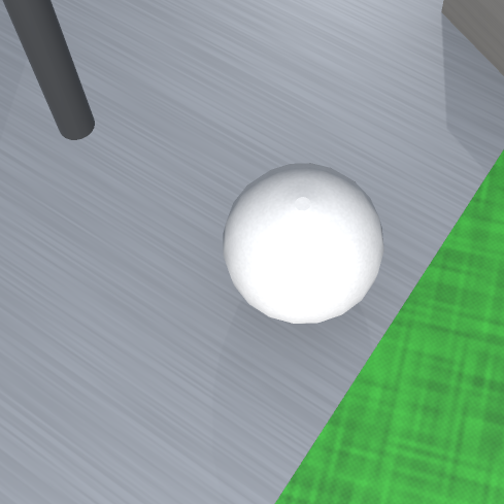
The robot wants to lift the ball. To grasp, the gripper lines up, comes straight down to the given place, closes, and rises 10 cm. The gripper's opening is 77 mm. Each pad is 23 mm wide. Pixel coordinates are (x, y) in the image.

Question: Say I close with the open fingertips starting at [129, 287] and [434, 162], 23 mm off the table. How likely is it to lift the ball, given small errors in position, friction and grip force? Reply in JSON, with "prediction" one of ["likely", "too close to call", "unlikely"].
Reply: {"prediction": "too close to call"}
